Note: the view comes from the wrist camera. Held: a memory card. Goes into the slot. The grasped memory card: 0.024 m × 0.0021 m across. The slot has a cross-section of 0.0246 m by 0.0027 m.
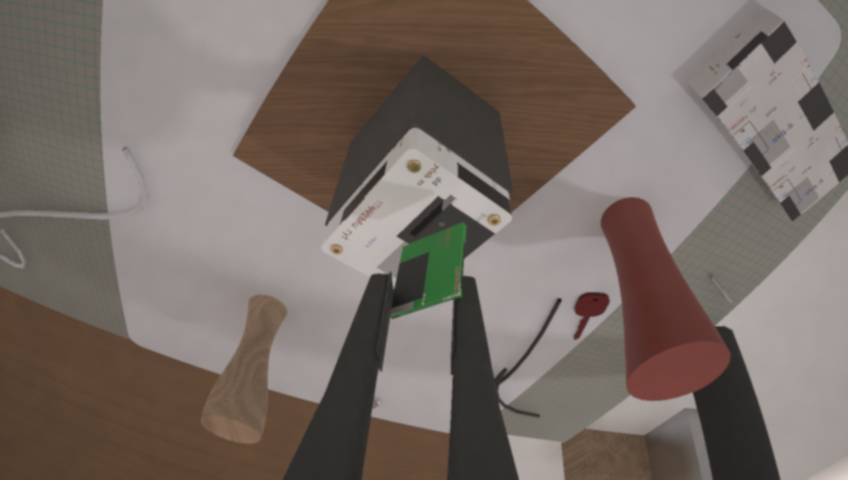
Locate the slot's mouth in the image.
[431, 217]
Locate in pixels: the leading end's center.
[433, 236]
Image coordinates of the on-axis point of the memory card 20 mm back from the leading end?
[427, 278]
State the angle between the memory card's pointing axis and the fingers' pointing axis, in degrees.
2.5°
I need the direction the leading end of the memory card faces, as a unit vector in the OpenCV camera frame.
[0.11, -0.65, 0.75]
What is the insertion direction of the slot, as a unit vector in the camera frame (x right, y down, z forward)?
[0.05, -0.68, 0.73]
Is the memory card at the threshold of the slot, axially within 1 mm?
No
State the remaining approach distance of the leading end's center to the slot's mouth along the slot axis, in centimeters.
1.45 cm
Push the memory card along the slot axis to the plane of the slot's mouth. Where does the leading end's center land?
[435, 209]
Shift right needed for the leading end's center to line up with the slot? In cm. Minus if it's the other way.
-0.11
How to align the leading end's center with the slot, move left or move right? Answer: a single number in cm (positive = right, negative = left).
-0.11
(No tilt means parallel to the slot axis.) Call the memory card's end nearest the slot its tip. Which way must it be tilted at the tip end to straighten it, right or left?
left
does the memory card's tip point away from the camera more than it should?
yes
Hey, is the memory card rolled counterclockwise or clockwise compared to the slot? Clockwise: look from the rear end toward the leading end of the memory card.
Clockwise
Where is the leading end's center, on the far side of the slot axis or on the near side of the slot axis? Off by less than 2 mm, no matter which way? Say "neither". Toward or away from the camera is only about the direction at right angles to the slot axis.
Near side
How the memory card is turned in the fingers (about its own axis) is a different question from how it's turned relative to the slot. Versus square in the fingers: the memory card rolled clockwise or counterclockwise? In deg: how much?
Counterclockwise, 29.8°
